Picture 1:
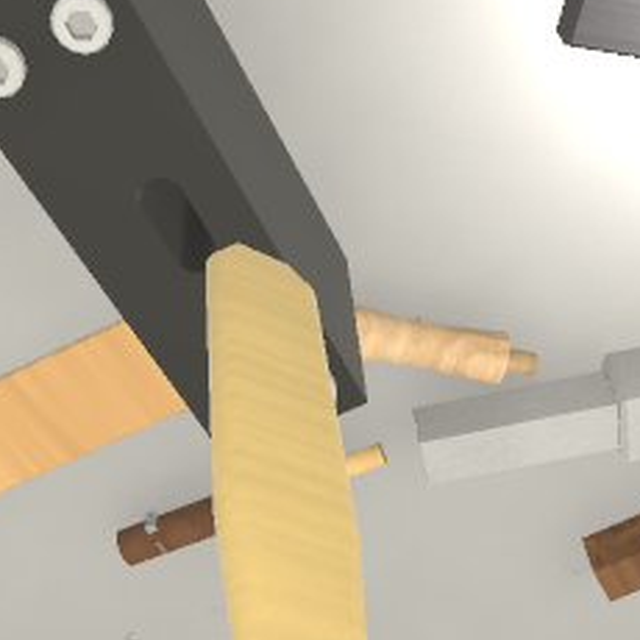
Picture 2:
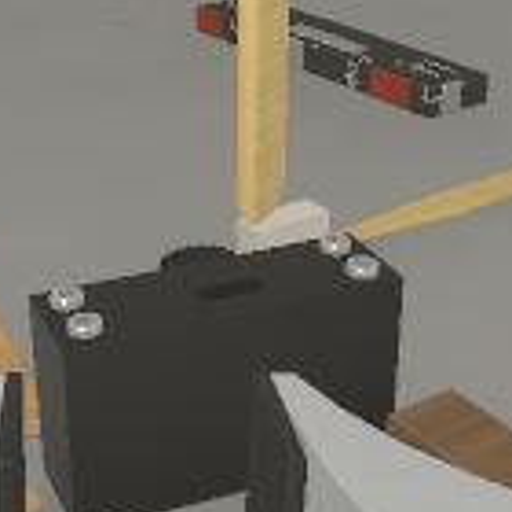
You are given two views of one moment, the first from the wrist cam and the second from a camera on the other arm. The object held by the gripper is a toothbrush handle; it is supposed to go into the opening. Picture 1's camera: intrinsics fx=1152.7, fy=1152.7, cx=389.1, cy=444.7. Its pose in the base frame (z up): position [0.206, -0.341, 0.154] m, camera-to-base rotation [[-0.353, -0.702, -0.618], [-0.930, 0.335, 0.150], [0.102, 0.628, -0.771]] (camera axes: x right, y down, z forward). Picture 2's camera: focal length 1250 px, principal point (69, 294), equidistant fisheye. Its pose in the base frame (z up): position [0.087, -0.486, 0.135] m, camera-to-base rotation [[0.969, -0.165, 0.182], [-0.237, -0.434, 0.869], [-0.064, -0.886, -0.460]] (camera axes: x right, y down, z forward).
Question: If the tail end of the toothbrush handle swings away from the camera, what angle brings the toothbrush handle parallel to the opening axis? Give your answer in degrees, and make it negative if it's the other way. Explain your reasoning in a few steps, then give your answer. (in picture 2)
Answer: Leading end at (260, 216)
30 mm back along its center line: (263, 33)
If it were straight, that would be at (258, 31)
The difference has a component of 2.2 px towards the camera
At about 1.84 px/mm, that's 2.2 / 1.84 = 1.2 mm
Its tail end leans asin(1.2 / 30) = 2° that way, so its leading end points away from the camera
=> 2
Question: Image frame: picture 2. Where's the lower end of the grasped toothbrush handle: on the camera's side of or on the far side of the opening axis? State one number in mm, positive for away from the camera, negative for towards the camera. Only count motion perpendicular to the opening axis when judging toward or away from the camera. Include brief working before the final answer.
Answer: Picture 2: leading end at (260, 216), opening at (230, 289)
Picture 1: leading end at (259, 263), opening at (179, 226)
Let g be the gap along the axis, d the offset away from picture 2's camera, and s the offset to the right in picture 2
s ≈ 4.9 mm
In picture 2 it looks 11.3 mm out along the axis: 0.89 g + 0.46 d - 0.01 s = 11.3
In picture 1 it looks 7.9 mm across the axis (right is positive): -0.98 d - 0.18 s = 7.9
Solving: g = 17.4 mm, d = -9.0 mm
=> -9.0
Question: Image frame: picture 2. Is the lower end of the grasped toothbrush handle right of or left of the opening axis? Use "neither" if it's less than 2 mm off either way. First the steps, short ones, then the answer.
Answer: Leading end at (260, 216), opening at (230, 289)
Gap along the axis ≈ 17.5 mm
Pushed straight in, it lands at (259, 314)
Its miss has a component of 29.1 px right
Scale that way ≈ 5.97 px/mm
Offset = 29.1 / 5.97 = 4.9 mm
=> right
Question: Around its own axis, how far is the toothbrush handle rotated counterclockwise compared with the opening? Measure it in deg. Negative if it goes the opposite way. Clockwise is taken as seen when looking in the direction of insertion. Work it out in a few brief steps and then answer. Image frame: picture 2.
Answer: Across its leading end, its midline runs from (253, 214) to (266, 218)
Matched to the opening, that would run from (257, 213) to (263, 219)
So it's rolled about 35° counterclockwise
=> 35
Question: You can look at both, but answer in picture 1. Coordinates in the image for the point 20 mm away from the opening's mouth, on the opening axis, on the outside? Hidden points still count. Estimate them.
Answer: (171, 324)
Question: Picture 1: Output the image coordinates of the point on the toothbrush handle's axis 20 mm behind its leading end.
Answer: (271, 377)
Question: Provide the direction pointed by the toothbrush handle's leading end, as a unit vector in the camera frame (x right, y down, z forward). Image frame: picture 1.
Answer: [-0.14, -0.61, 0.78]
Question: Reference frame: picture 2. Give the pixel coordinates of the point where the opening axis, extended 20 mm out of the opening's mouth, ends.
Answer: (229, 179)
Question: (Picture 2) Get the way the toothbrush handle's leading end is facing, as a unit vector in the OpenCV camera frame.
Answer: [0.05, 0.87, 0.50]
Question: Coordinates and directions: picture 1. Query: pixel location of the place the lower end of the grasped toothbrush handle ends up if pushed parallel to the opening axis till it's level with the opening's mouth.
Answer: (256, 182)
